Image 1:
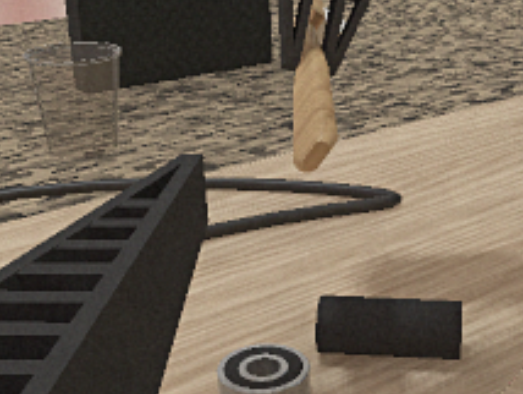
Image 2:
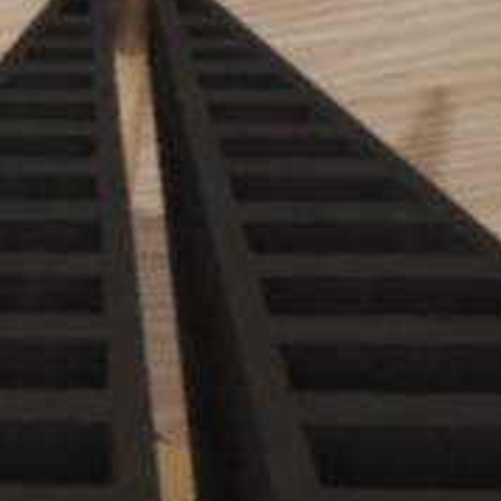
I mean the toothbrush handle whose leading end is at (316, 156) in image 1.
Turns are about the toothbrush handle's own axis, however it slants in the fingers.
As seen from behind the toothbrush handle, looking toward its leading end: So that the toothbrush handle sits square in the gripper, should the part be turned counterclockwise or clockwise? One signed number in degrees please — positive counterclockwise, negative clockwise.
-22
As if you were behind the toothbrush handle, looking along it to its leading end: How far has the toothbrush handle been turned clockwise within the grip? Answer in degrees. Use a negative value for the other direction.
-22
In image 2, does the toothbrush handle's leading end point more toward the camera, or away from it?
away
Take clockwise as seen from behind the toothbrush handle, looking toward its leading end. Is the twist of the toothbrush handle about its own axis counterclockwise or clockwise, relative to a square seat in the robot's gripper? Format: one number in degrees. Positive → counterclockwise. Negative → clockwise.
+22
